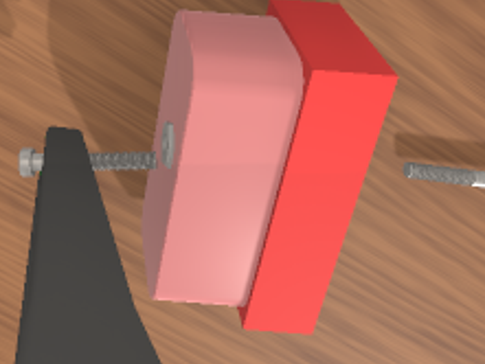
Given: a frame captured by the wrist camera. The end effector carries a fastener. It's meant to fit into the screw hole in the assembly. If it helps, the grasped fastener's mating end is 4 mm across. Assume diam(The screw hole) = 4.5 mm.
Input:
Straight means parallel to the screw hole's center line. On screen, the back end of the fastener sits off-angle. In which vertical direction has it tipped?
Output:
Down
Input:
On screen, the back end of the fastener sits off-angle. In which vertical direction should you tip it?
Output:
Up
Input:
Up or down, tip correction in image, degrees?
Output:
Down 5°
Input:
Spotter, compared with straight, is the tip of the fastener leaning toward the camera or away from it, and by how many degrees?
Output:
Toward the camera, 15°
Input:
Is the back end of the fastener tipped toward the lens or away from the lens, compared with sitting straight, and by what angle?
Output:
Away from the lens, 15°
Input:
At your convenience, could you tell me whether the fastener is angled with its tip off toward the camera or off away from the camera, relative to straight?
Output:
Toward
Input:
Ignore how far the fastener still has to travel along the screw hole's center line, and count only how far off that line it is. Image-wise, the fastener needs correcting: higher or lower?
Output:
Higher
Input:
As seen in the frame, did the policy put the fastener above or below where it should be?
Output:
Below
